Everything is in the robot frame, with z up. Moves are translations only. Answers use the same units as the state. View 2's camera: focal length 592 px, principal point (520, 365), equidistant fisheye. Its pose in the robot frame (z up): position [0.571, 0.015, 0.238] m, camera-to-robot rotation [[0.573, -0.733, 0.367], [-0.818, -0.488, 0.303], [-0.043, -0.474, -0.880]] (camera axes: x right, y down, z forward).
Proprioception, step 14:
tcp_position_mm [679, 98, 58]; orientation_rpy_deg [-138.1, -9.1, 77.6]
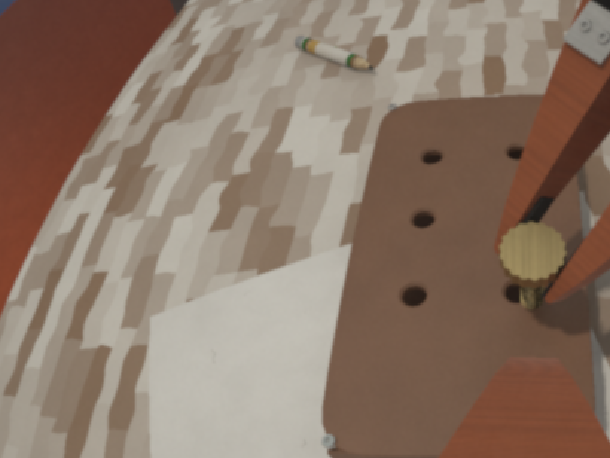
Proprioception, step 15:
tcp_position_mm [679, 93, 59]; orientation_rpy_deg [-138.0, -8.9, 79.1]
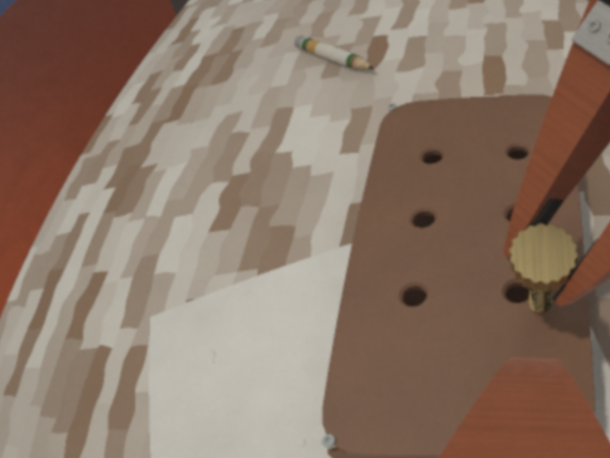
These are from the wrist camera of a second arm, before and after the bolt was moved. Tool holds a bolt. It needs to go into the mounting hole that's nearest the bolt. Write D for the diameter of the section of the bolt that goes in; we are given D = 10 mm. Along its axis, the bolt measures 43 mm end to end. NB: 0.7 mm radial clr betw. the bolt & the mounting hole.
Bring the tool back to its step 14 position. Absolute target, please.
[679, 98, 58]
